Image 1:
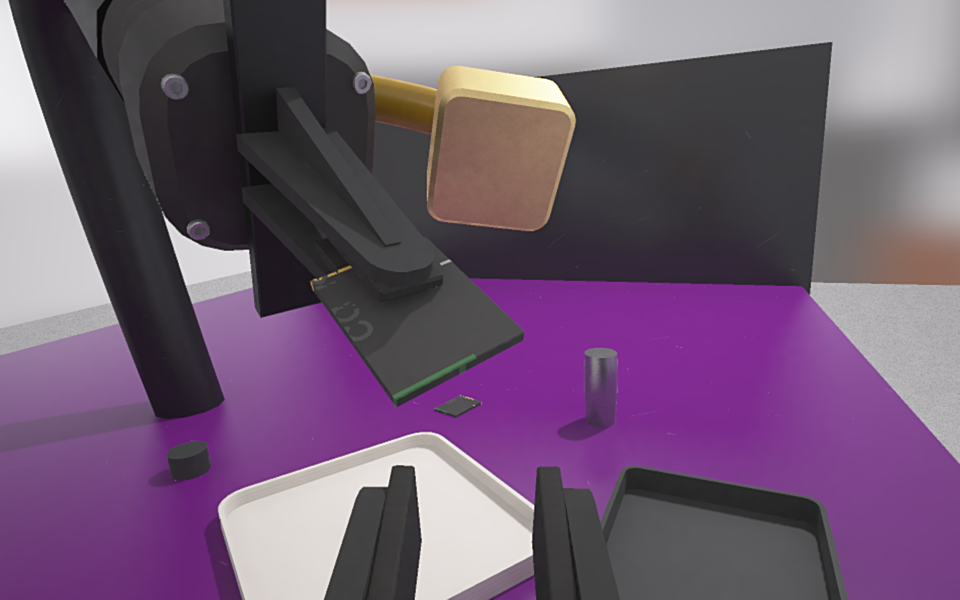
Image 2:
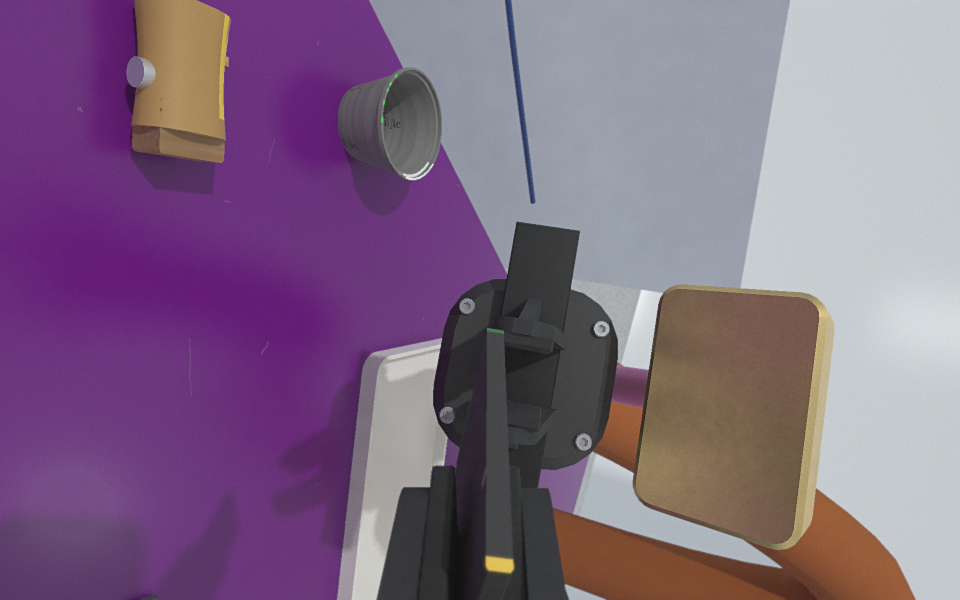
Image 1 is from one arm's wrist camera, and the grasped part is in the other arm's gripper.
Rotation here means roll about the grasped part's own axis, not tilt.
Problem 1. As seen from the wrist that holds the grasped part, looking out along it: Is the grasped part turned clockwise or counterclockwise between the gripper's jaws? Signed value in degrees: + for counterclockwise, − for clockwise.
-11

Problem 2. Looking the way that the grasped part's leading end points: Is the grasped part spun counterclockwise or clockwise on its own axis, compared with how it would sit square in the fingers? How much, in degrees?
Clockwise, 11°

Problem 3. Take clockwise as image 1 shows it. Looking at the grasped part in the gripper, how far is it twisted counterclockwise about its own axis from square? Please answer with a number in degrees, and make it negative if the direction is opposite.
11

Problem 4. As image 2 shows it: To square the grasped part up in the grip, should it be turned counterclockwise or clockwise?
Counterclockwise
